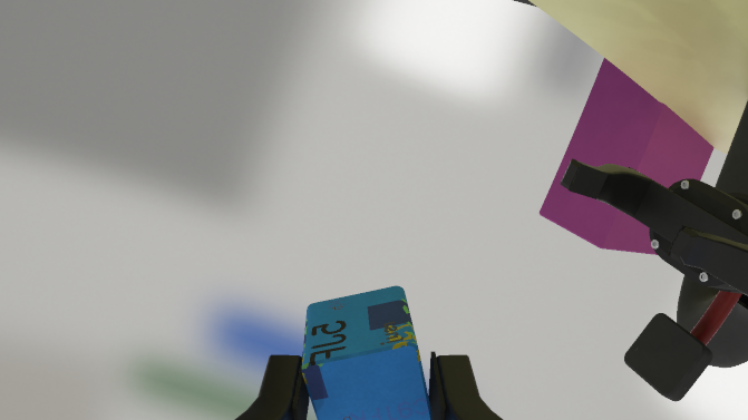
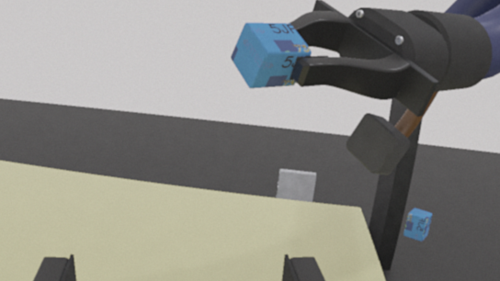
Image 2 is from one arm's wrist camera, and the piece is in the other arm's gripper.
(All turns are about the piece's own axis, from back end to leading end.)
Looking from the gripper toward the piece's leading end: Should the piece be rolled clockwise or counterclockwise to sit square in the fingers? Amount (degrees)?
Clockwise, 12°
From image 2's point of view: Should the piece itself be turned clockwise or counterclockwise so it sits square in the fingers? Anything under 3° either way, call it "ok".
Counterclockwise
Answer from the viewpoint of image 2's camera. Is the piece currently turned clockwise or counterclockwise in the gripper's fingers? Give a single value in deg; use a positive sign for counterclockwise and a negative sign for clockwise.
-12
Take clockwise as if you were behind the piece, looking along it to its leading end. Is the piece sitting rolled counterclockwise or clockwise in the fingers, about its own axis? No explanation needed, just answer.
Counterclockwise
